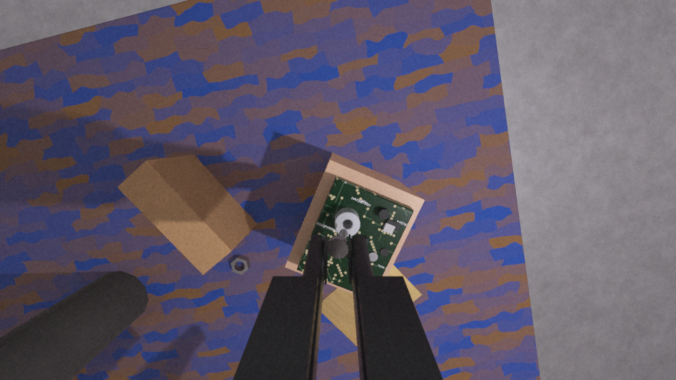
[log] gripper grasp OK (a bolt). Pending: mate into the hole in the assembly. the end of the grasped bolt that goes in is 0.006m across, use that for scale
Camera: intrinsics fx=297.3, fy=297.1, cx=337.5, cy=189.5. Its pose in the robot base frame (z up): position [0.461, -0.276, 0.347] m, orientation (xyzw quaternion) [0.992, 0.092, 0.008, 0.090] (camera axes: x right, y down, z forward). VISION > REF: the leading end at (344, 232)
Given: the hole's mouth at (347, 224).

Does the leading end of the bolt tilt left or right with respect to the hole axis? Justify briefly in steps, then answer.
Leading end at (344, 232)
20 mm back along its center line: (338, 245)
If it were straight, that would be at (344, 242)
The difference has a component of 6.4 px left
At about 1.58 px/mm, that's 6.4 / 1.58 = 4.1 mm
Its tail end leans asin(4.1 / 20) = 12° that way, so its leading end points right
Final answer: Right

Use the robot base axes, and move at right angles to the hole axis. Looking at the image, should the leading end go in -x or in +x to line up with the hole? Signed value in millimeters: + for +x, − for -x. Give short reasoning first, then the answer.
Move right ≈ 3.0 mm, along [0.96, 0.27, 0.00]
Move away from the camera ≈ -2.1 mm, along [0.27, -0.96, 0.00]
x: 3.0 × 0.96 + -2.1 × 0.27 = 2.3 mm
Final answer: 2.3

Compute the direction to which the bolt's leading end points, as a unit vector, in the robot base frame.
[0.17, 0.16, -0.97]

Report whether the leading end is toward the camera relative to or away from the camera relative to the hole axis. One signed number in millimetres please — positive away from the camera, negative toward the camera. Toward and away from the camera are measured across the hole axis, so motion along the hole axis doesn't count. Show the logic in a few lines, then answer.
Leading end at (344, 232), hole at (347, 224)
Gap along the axis ≈ 10.8 mm
Pushed straight in, it lands at (343, 227)
Its miss has a component of 2.8 px away from the camera
Scale that way ≈ 1.31 px/mm
Offset = 2.8 / 1.31 = 2.1 mm
Final answer: 2.1

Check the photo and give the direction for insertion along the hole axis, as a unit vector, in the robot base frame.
[0.00, 0.00, -1.00]

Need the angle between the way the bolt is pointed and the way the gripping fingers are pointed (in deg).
11

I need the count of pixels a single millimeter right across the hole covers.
1.4

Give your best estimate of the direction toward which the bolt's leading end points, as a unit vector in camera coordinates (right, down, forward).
[0.19, -0.29, 0.94]

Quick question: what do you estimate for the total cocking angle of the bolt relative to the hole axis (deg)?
13
